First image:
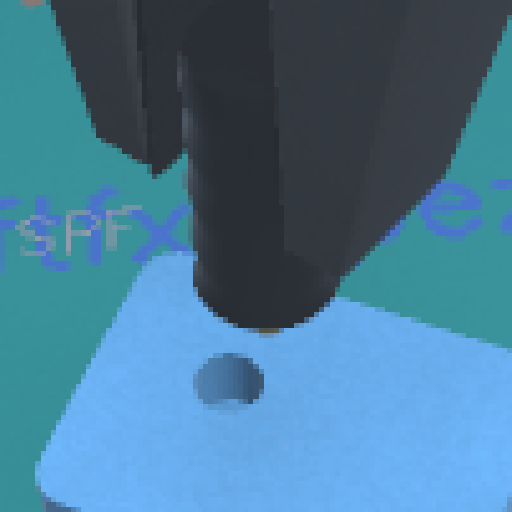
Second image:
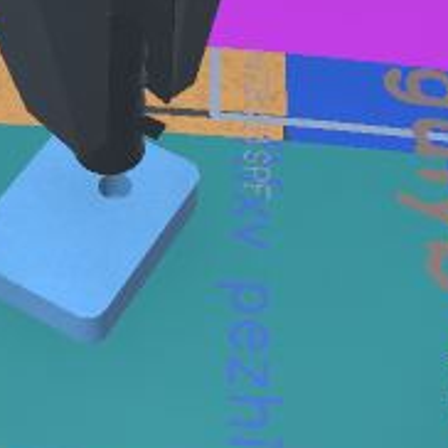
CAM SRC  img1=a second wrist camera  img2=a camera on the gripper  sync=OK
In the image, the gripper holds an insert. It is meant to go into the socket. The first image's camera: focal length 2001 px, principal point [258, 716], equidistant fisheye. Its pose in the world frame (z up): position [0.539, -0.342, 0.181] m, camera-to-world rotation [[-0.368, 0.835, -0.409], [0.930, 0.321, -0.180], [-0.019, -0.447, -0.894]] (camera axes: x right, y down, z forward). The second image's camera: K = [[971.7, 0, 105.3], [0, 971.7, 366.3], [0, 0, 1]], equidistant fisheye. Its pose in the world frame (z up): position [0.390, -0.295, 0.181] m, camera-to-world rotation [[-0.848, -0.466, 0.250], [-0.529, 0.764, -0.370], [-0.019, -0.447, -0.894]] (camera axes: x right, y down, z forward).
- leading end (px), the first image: [267, 324]
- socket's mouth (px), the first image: [228, 382]
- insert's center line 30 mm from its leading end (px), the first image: [261, 65]
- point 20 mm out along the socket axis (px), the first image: [220, 231]
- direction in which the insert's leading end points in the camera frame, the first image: [0.02, 0.45, 0.89]
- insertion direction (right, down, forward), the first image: [0.02, 0.45, 0.89]
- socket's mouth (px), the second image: [115, 186]
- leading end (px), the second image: [110, 172]
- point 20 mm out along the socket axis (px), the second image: [113, 112]
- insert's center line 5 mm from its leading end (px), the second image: [109, 154]
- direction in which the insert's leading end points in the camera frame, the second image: [0.02, 0.45, 0.89]
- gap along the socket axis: 8 mm
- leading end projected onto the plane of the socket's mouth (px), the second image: [110, 201]
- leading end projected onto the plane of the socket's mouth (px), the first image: [268, 384]

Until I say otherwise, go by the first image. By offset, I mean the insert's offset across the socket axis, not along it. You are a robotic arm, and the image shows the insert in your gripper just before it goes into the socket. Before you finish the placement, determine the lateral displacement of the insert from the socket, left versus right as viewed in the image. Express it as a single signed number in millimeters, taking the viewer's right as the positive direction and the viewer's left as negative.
+3 mm

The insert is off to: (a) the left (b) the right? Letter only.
b

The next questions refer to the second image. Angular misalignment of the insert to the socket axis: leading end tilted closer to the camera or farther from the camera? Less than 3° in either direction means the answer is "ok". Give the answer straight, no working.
ok
